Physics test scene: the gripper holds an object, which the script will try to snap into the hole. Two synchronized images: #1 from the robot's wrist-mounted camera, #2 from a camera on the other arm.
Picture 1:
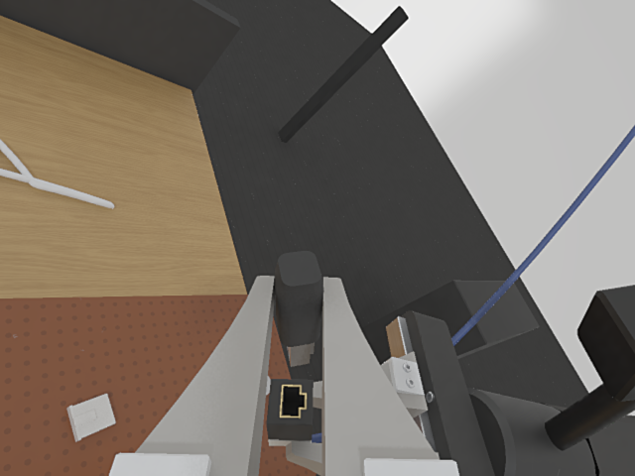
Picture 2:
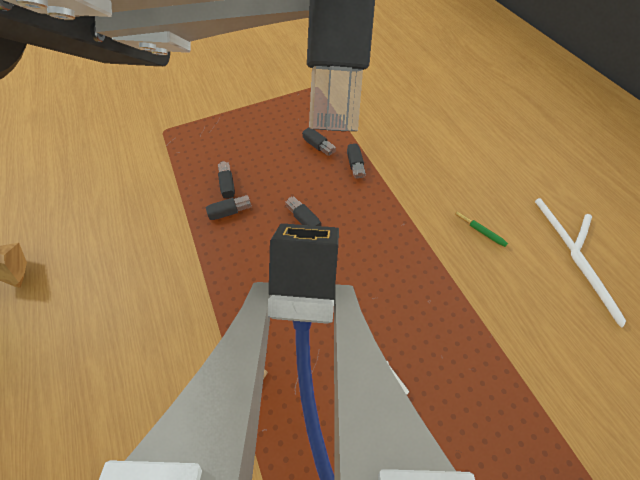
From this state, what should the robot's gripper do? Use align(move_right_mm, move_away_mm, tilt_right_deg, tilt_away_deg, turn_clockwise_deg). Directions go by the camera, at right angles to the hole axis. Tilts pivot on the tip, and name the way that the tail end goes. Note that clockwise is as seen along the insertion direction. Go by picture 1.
align(-2.6, -5.2, -1, 0, 13)
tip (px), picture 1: (296, 350)
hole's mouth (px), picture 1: (290, 400)
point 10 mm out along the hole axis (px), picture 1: (290, 389)
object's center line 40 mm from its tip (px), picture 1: (299, 278)
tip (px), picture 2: (332, 129)
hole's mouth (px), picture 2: (307, 232)
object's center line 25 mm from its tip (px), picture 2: (340, 23)
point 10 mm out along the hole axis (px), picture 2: (308, 198)
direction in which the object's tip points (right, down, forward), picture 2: [-0.06, 0.96, 0.28]
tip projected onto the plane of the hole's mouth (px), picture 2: (325, 236)
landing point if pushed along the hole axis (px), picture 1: (297, 387)
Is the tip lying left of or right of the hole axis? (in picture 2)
right
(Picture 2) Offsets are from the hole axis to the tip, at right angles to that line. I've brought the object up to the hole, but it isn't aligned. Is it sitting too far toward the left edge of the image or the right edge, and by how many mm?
The right edge, 5.3 mm
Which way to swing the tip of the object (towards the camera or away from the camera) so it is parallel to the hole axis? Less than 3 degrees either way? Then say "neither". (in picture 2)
neither
